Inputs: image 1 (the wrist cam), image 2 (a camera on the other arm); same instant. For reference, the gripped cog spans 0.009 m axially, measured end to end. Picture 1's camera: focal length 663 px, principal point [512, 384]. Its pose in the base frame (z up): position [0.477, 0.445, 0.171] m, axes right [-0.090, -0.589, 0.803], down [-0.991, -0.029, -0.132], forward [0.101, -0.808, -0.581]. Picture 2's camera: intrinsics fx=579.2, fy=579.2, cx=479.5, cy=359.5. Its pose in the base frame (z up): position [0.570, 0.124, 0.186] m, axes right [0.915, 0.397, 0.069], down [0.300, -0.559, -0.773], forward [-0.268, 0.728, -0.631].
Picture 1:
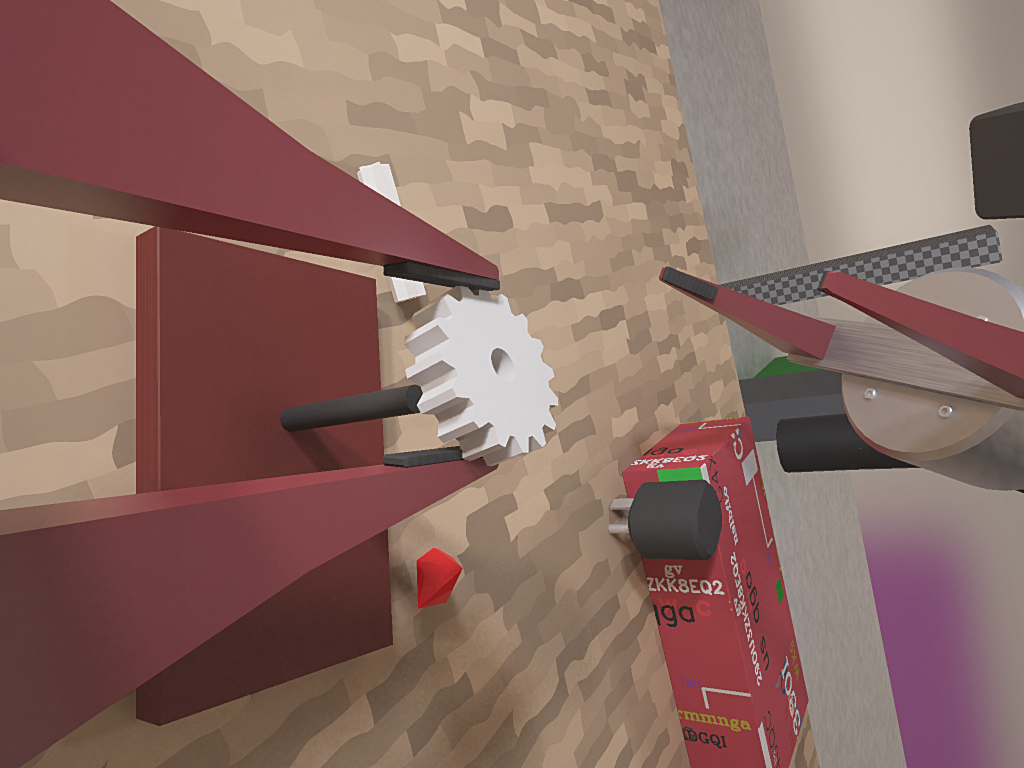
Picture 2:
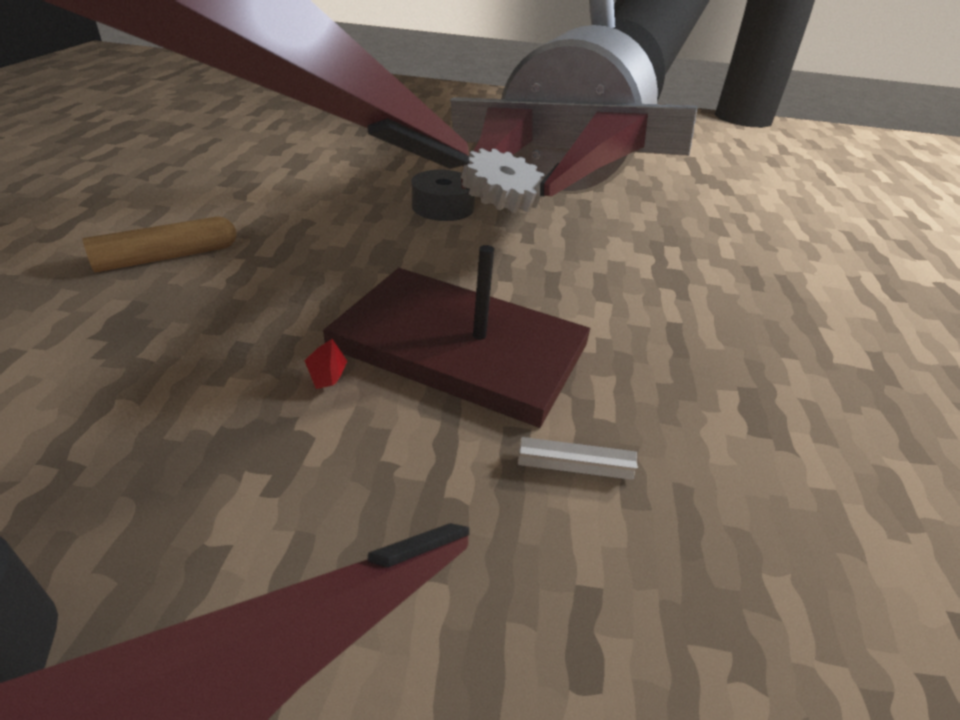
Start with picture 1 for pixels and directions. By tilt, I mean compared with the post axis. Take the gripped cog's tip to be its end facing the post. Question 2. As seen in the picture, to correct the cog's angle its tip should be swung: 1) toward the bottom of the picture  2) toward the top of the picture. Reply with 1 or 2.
2
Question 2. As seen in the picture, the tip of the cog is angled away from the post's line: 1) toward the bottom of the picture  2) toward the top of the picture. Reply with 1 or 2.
1
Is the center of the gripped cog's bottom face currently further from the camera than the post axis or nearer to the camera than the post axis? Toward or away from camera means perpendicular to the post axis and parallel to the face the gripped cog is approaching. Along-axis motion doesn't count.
Nearer
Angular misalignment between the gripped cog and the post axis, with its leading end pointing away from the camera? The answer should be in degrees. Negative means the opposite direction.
-2
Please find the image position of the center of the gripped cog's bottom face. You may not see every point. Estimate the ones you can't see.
[469, 381]
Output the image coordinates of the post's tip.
[416, 398]
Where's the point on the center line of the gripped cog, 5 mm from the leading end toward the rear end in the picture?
[488, 372]
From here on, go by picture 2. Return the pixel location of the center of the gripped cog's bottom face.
[500, 189]
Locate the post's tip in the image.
[486, 248]
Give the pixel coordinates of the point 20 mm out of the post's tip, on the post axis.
[490, 205]
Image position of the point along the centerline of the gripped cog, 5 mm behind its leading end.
[504, 178]
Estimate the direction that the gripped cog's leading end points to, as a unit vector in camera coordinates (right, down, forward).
[-0.27, 0.68, 0.68]
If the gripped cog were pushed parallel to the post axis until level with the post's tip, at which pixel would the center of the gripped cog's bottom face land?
[496, 240]
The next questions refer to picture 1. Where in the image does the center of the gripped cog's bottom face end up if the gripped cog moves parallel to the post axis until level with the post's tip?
[386, 395]
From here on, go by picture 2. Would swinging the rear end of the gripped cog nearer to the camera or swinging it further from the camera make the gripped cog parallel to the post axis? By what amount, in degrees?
Further, 5°
